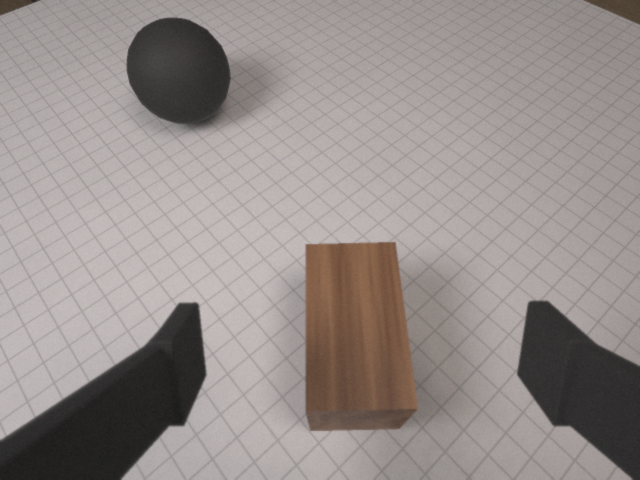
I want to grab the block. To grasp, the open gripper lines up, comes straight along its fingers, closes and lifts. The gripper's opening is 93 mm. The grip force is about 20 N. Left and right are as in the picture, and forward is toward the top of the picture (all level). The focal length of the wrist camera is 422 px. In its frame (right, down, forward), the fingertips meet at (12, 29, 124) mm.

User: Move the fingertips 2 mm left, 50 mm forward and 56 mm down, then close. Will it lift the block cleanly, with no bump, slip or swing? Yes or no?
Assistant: Yes

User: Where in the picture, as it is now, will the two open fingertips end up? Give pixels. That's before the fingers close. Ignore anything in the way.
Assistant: (244, 276) and (442, 275)

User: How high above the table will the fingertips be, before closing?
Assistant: 26 mm
